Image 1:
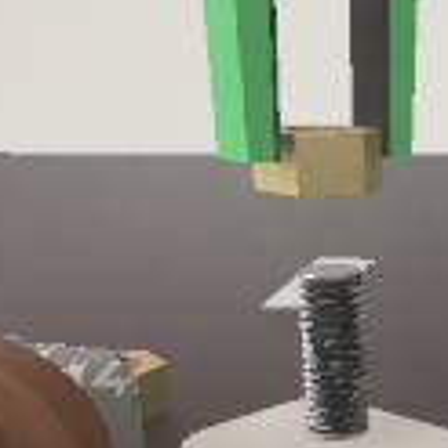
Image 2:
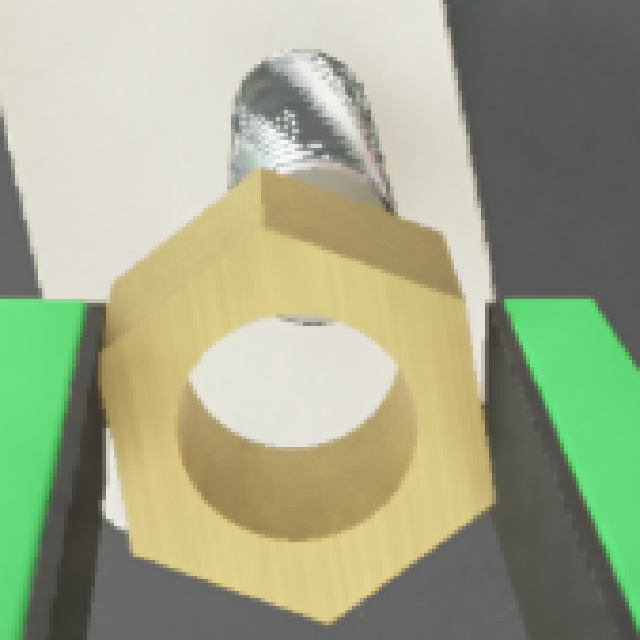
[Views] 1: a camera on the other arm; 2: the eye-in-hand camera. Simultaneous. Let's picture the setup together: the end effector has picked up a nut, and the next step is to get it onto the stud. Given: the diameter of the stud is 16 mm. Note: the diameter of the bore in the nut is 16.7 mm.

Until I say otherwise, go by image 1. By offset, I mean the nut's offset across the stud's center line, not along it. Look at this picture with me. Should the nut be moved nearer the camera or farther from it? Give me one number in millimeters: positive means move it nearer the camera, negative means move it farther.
-2 mm

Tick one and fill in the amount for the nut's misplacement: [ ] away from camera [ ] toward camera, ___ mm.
Toward camera, 2 mm

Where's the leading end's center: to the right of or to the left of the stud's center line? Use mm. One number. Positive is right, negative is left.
-2

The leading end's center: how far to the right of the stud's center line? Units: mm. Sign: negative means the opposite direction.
-2

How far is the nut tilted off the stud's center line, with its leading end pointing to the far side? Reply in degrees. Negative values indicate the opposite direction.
0
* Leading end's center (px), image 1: [320, 189]
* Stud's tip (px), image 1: [331, 269]
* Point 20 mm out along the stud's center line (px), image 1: [327, 186]
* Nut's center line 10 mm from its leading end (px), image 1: [318, 145]
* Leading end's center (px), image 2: [291, 346]
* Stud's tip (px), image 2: [314, 245]
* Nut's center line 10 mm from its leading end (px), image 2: [295, 405]
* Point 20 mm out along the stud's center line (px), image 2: [323, 339]
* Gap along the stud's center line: 20 mm
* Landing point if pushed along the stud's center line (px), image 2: [286, 253]
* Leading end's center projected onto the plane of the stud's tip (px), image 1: [324, 271]
